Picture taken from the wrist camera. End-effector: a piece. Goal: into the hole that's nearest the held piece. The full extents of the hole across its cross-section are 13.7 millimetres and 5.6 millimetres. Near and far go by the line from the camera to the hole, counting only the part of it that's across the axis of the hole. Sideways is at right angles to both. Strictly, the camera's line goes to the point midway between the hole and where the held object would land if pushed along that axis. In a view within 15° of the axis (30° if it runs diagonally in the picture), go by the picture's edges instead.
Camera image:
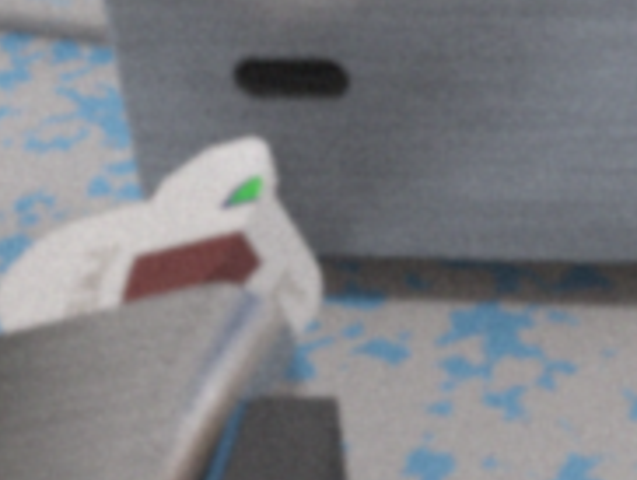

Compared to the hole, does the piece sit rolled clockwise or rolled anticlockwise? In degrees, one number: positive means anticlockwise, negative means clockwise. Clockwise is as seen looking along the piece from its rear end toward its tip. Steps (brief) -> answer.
Across its tip, its midline runs from [229, 143] to [243, 165]
Matched to the hole, that would run from [234, 143] to [238, 165]
So it's rolled about 21° anticlockwise
So: 21

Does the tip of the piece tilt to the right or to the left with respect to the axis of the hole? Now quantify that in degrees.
Right, 2 deg

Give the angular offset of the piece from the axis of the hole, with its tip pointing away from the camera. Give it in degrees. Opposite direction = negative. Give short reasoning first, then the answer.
If it were straight, the piece would be seen about 36° from end-on
It's seen about 42° from end-on
Its rear end leans 42 - 36 = 6° further from the camera, so its tip points nearer to the camera
So: -6
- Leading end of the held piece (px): [236, 154]
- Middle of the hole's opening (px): [291, 78]
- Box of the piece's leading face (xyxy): [205, 138, 268, 170]
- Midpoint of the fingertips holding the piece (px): [54, 444]
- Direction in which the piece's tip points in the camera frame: [0.12, -0.59, 0.80]
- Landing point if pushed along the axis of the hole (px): [274, 77]
